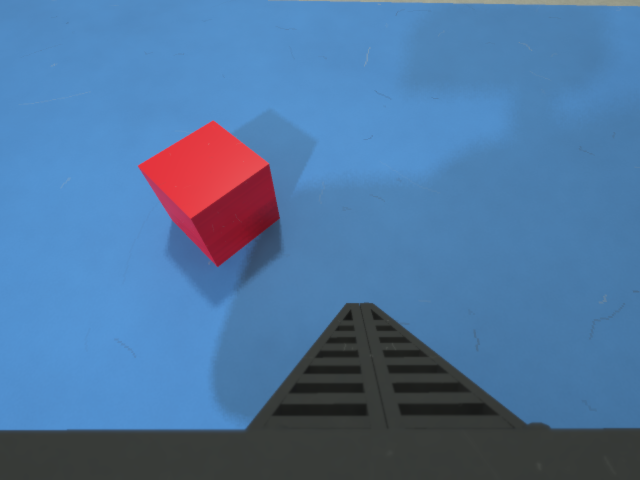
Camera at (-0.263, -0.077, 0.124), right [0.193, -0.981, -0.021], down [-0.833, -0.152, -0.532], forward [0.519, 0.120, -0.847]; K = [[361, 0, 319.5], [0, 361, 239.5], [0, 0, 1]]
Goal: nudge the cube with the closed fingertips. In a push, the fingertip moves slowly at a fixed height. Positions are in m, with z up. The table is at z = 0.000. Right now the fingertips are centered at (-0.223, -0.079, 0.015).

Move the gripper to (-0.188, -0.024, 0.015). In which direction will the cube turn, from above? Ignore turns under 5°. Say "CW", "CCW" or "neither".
neither
